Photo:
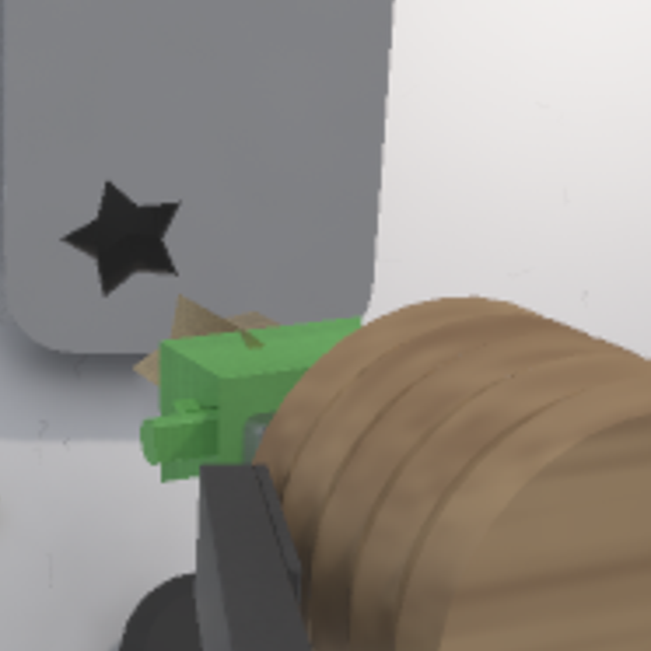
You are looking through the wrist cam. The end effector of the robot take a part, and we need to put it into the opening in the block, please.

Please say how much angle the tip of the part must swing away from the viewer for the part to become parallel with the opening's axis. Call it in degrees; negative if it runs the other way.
-3

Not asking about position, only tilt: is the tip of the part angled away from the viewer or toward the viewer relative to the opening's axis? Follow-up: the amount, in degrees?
away, 3°

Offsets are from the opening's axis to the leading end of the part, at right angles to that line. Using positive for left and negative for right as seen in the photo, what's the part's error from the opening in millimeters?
-6 mm

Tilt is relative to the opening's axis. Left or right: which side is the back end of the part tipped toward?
Right

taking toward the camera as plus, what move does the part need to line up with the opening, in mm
-10 mm

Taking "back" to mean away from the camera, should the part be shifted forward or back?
back
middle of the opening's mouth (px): [125, 239]
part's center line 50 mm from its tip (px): [398, 484]
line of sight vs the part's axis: 29°
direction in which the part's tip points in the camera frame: [-0.30, -0.17, 0.94]
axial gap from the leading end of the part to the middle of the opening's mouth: 78 mm
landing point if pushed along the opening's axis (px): [145, 175]
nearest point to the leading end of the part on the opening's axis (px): [172, 439]
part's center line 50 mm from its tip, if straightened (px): [255, 552]
